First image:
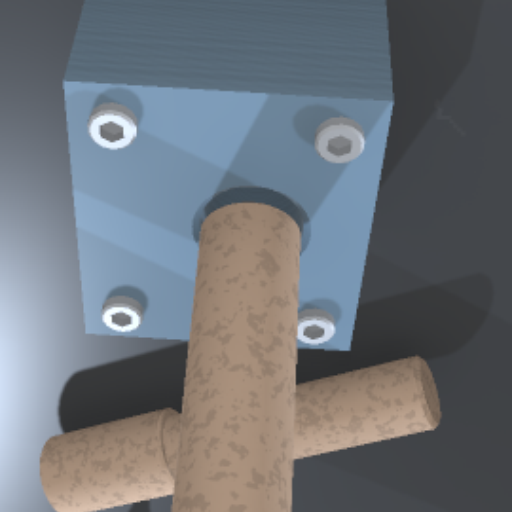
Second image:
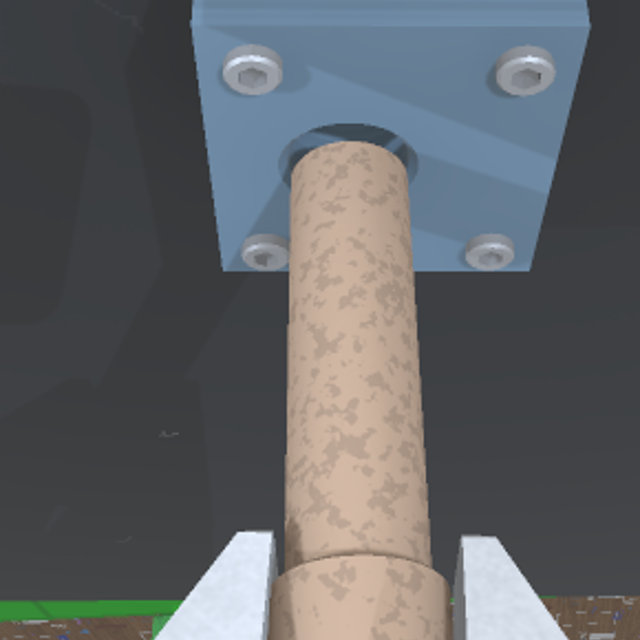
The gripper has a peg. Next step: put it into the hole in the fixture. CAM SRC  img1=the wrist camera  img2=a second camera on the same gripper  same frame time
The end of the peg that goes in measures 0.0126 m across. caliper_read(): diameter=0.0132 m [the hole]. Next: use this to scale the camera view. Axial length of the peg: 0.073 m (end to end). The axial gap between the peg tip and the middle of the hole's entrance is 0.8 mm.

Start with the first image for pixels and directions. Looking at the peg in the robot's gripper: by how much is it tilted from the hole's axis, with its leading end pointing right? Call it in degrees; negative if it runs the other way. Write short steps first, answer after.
Leading end at (250, 230)
30 mm back along its center line: (236, 441)
If it were straight, that would be at (238, 424)
The difference has a component of 1.5 px left
At about 9.24 px/mm, that's 1.5 / 9.24 = 0.2 mm
Its back end leans asin(0.2 / 30) = 0° that way
Answer: 0

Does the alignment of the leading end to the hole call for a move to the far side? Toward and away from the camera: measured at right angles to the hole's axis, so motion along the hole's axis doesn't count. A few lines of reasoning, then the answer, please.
The first image: leading end at (250, 230), hole at (251, 230)
The second image: leading end at (349, 176), hole at (348, 166)
Let g be the gap along the axis, d the offset away from the first image's camera, and s the offset to the right in the first image
s ≈ -0.1 mm
In the first image it looks 0.0 mm out along the axis: 0.69 g + 0.72 d = 0.0
In the second image it looks 1.1 mm out along the axis: 0.81 g - 0.59 d - 0.01 s = 1.1
Solving: g = 0.8 mm, d = -0.8 mm
Answer: yes

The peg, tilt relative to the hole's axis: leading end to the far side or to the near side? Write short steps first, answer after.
If it were straight, the peg would be seen about 44° from end-on
It's seen about 50° from end-on
Its back end leans 50 - 44 = 6° to the far side, so its leading end points to the near side
Answer: near side
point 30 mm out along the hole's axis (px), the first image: (239, 422)
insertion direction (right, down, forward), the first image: [0.06, -0.72, 0.69]
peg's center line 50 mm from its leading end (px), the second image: (359, 620)
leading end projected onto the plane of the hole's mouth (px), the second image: (349, 170)
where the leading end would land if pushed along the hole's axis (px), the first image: (251, 226)

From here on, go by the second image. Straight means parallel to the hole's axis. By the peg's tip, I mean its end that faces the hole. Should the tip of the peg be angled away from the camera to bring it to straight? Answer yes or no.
no

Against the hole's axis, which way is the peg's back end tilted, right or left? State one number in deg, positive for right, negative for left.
0
